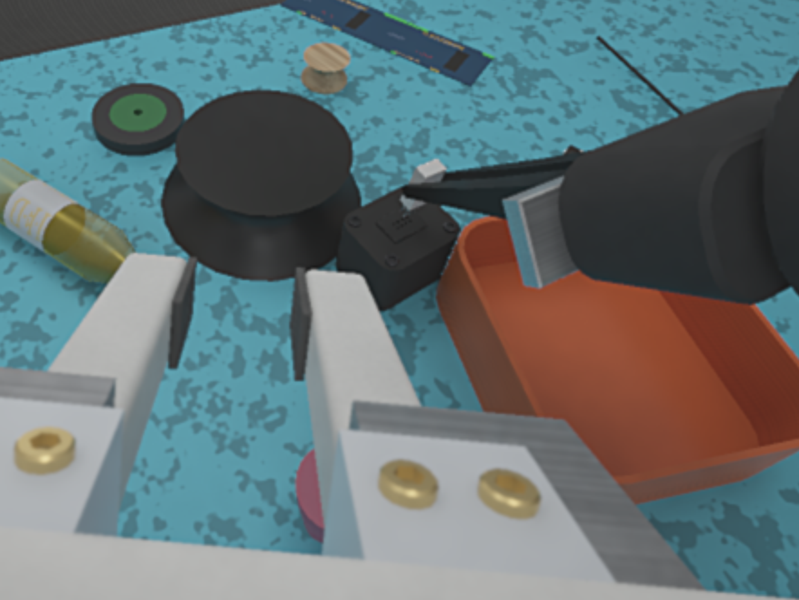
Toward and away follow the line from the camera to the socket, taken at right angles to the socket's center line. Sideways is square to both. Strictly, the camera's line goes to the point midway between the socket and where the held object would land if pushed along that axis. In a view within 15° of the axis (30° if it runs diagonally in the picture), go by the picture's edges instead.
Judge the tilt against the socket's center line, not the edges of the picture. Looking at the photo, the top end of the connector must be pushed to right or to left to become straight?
left

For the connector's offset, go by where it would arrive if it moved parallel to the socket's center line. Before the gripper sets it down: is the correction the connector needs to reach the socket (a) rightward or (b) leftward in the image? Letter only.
b

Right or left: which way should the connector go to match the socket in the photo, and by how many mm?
Left, 1.5 mm
